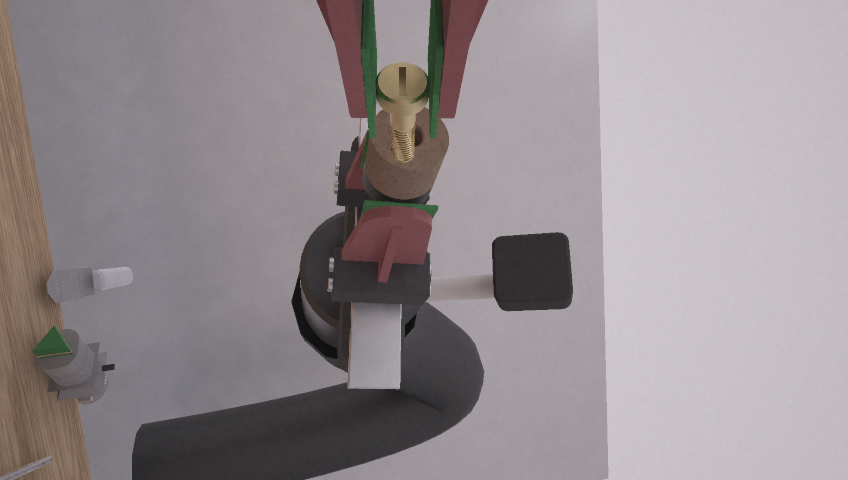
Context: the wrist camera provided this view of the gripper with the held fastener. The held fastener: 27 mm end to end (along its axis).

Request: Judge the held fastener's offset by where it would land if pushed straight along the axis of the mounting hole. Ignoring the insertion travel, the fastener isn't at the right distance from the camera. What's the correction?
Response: Move it farther from the camera.
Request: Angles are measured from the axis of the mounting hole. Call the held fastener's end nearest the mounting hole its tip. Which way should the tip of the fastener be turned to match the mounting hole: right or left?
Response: Left
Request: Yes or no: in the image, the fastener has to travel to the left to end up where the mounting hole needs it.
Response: No
